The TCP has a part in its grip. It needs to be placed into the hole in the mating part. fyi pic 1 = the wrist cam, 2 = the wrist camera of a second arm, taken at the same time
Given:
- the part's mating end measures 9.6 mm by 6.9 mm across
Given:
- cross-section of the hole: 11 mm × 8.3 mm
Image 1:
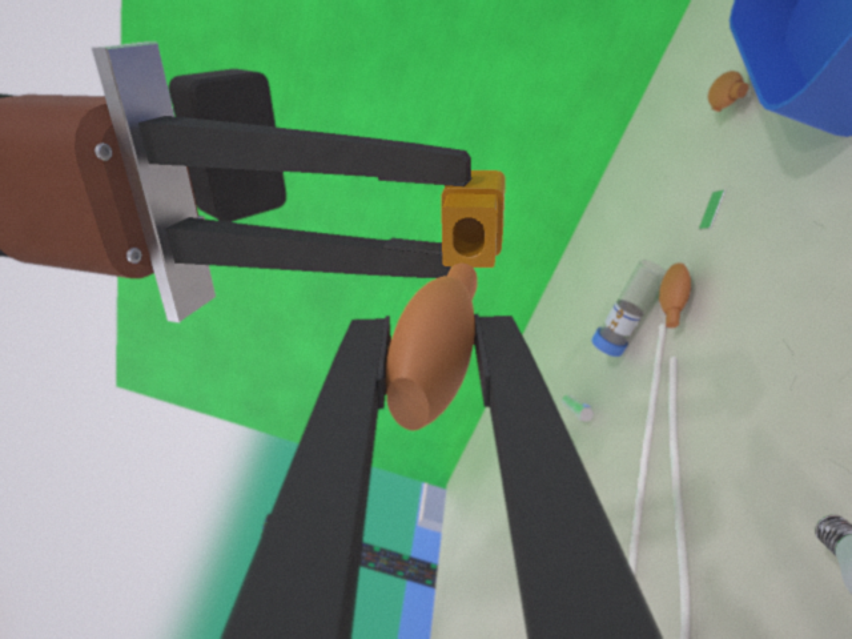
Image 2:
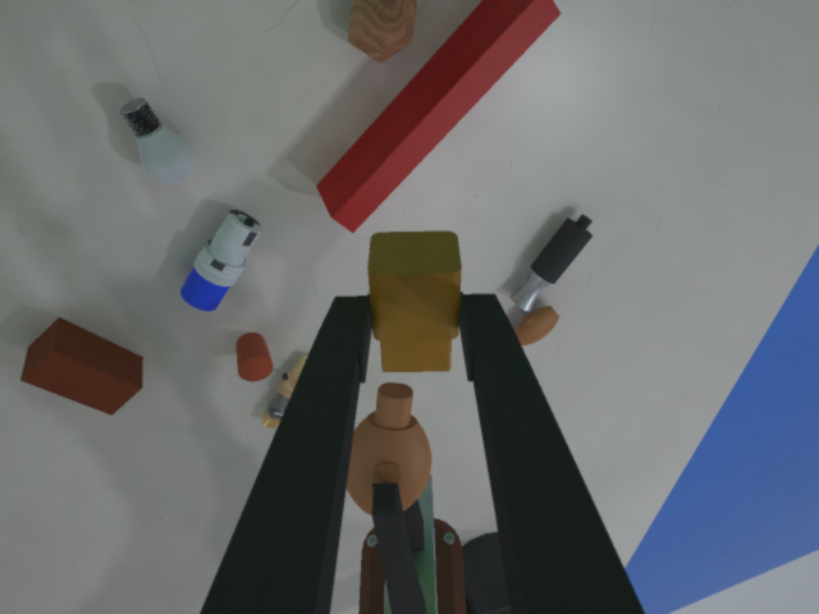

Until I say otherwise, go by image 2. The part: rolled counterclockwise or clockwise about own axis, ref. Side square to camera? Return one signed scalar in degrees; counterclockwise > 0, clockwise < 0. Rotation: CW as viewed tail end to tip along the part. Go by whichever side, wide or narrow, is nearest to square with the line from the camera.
-4
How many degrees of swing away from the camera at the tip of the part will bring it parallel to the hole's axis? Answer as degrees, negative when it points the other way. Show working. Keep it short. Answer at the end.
Tip at [395, 390]
30 mm back along its center line: [386, 471]
If it were straight, that would be at [399, 459]
The difference has a component of 12.3 px towards the camera
At about 2.85 px/mm, that's 12.3 / 2.85 = 4.3 mm
Its tail end leans asin(4.3 / 30) = 8° that way, so its tip points away from the camera
Answer: -8
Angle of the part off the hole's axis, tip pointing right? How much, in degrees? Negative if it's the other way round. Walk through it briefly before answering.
Tip at [395, 390]
30 mm back along its center line: [386, 471]
If it were straight, that would be at [399, 459]
The difference has a component of 13.3 px left
At about 3.39 px/mm, that's 13.3 / 3.39 = 3.9 mm
Its tail end leans asin(3.9 / 30) = 7° that way, so its tip points right
Answer: 7
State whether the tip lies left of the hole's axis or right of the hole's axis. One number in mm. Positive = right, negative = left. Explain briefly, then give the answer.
Tip at [395, 390], hole at [416, 352]
Gap along the axis ≈ 13.6 mm
Pushed straight in, it lands at [393, 352]
Its miss has a component of 22.1 px left
Scale that way ≈ 3.99 px/mm
Offset = 22.1 / 3.99 = 5.5 mm
Answer: -5.5
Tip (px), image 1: [463, 279]
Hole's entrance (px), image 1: [468, 237]
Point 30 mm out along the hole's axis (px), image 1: [457, 288]
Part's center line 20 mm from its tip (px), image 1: [442, 327]
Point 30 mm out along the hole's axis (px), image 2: [417, 429]
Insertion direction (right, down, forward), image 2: [-0.02, -0.79, -0.62]
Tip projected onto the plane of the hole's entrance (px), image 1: [468, 257]
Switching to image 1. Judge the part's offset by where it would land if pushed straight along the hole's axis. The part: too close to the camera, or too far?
Too far
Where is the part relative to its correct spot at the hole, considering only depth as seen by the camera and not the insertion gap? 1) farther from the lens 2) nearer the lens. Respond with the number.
1
